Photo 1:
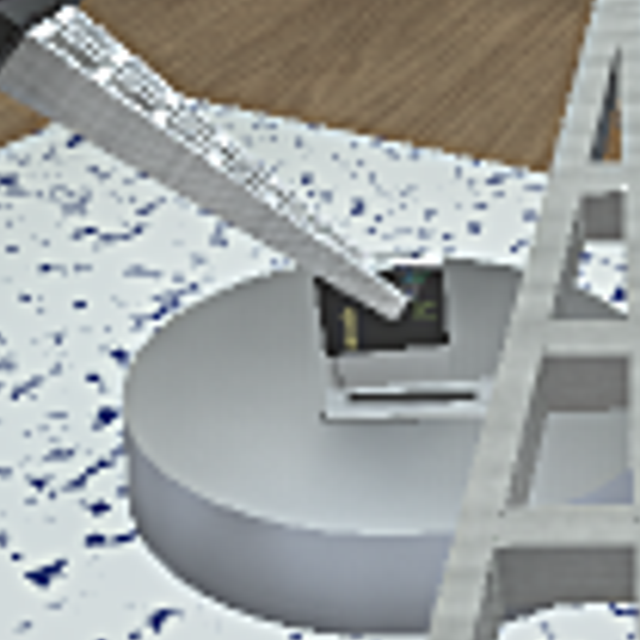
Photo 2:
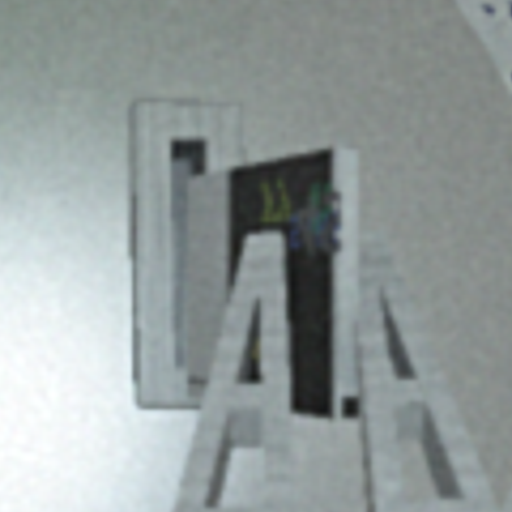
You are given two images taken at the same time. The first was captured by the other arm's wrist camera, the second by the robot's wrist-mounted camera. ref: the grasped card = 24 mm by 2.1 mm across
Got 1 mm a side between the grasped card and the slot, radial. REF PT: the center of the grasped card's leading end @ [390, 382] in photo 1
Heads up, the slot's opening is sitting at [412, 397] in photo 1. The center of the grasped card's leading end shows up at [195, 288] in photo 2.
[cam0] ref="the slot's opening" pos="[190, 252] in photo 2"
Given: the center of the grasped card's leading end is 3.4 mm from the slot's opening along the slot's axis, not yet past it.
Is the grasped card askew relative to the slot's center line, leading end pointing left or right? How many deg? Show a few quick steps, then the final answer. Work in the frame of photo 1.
Leading end at [390, 382]
30 mm back along its center line: [378, 271]
If it were straight, that would be at [390, 246]
The difference has a component of 11.7 px left
At about 5.28 px/mm, that's 11.7 / 5.28 = 2.2 mm
Its rear end leans asin(2.2 / 30) = 4° that way, so its leading end points right
So: 4° right
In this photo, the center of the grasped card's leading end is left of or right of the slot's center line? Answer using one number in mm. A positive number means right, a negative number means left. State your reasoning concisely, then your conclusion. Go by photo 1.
Leading end at [390, 382], slot at [412, 397]
Gap along the axis ≈ 3.4 mm
Pushed straight in, it lands at [390, 397]
Its miss has a component of 22.1 px left
Scale that way ≈ 5.03 px/mm
Offset = 22.1 / 5.03 = 4.4 mm
So: -4.4
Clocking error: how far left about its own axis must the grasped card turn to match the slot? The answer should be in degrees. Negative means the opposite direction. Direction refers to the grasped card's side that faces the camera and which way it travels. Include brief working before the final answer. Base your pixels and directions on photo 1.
Across its leading end, its midline runs from [330, 388] to [451, 376]
Matched to the slot, that would run from [330, 388] to [451, 376]
So it's rolled about 0°
So: 0
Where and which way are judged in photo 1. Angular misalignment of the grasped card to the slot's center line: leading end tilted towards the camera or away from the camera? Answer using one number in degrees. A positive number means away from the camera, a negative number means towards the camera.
16
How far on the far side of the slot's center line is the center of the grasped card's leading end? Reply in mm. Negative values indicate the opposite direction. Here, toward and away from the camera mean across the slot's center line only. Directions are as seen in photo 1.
0.0
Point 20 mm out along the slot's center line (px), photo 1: [413, 308]
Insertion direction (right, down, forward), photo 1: [-0.03, 0.93, 0.36]
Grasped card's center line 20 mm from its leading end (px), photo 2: [283, 285]
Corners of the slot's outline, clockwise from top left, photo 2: [170, 138], [206, 138], [211, 368], [174, 368]
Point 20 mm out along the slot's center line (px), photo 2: [221, 226]
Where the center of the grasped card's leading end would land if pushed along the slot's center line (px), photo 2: [190, 291]
